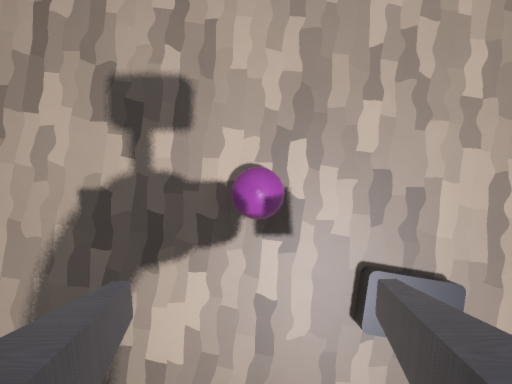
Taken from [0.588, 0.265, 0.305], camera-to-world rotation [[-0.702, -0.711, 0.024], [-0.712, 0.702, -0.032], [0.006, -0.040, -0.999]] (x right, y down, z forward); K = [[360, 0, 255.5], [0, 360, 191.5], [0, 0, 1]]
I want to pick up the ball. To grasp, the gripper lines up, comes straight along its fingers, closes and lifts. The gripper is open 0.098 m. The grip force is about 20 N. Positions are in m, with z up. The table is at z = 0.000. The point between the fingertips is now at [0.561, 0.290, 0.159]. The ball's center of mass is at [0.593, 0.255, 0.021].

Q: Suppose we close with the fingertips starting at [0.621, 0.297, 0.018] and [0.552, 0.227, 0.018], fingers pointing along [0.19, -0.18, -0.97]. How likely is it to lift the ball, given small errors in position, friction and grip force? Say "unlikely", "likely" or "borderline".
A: likely
